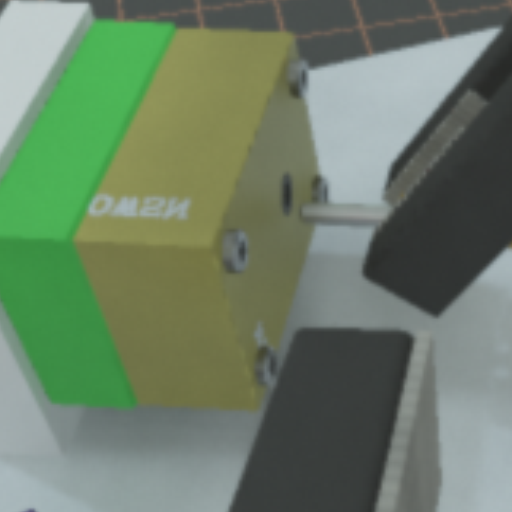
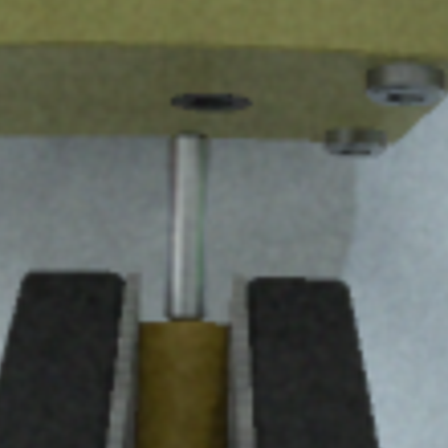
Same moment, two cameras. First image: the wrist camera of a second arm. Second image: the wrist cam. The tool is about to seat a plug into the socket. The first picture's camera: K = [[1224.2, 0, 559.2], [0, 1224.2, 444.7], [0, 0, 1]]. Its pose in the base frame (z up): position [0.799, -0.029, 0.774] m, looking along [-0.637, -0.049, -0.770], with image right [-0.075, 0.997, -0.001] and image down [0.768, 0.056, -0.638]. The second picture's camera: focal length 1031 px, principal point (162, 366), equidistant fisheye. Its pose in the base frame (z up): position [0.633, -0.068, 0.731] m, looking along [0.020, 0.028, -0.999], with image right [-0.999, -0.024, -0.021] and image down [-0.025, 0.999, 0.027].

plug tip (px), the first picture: (301, 212)
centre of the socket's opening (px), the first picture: (286, 194)
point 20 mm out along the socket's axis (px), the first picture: (399, 199)
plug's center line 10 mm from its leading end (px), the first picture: (357, 215)
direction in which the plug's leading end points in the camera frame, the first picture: [-1.00, -0.06, 0.05]
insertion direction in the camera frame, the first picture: [-1.00, -0.06, 0.05]
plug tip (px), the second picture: (190, 134)
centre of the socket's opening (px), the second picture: (211, 102)
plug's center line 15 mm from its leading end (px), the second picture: (185, 290)
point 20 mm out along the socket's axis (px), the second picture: (206, 315)
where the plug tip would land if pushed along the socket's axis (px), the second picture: (190, 107)
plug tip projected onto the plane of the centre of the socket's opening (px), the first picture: (286, 211)

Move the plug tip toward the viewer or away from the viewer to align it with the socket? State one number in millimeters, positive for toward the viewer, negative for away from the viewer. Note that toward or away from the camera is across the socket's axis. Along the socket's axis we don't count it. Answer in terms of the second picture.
2

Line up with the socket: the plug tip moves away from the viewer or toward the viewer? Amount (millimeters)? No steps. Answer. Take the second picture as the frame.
2 mm toward

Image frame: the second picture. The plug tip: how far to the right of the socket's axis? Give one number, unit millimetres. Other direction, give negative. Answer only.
-2
